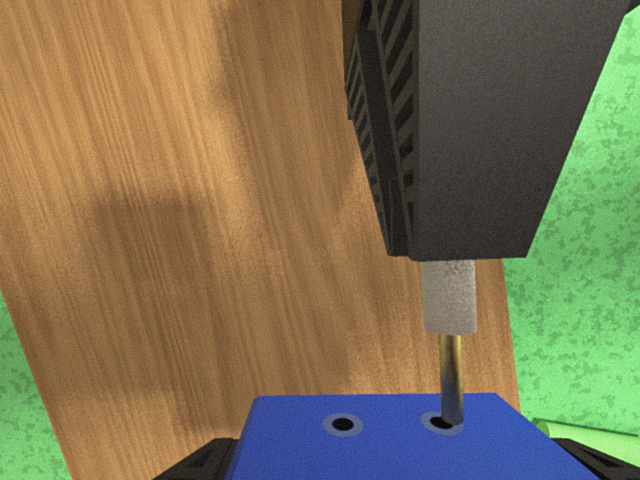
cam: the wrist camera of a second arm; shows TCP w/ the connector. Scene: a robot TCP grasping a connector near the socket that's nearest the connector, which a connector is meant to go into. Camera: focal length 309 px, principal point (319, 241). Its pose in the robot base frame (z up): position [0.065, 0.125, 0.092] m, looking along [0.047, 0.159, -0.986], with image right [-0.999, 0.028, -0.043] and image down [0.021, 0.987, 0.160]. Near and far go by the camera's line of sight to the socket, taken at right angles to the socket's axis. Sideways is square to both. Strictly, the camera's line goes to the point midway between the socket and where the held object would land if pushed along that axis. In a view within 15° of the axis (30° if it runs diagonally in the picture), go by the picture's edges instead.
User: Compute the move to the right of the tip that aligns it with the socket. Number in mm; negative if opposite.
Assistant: -2.0

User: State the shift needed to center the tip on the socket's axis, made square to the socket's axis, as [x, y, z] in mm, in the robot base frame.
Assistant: [2.0, 0.0, -0.3]

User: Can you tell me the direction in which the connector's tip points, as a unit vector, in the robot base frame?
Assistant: [-0.02, 0.99, 0.15]

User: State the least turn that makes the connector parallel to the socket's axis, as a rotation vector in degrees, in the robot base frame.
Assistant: [0, 0, -2]

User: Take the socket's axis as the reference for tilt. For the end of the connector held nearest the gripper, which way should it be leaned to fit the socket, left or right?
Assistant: right

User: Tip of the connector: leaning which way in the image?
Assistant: Right

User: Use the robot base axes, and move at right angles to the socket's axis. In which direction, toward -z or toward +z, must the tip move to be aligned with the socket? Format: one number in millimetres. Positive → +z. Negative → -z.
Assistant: -0.3

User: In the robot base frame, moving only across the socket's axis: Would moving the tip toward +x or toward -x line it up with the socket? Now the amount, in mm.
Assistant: 2.0 mm +x

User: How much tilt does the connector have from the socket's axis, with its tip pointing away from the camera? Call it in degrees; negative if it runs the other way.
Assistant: 1

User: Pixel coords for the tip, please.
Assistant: (452, 421)

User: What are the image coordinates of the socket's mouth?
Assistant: (441, 422)

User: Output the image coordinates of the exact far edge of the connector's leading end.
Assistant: (452, 417)

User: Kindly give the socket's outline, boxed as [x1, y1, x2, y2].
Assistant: [429, 416, 453, 429]

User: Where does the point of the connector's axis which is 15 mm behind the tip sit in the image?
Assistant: (449, 343)

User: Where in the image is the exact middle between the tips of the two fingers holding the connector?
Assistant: (445, 256)

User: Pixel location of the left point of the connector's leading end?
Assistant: (444, 419)

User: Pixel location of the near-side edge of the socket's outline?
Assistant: (441, 429)

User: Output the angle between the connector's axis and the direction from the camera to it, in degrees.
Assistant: 61

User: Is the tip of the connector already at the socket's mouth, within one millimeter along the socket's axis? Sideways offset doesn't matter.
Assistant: Yes

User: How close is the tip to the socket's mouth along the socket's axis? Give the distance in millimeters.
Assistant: 0.6 mm

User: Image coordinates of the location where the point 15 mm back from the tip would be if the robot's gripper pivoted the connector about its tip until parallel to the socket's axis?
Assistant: (452, 343)

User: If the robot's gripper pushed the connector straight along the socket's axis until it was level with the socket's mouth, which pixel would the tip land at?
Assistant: (452, 424)
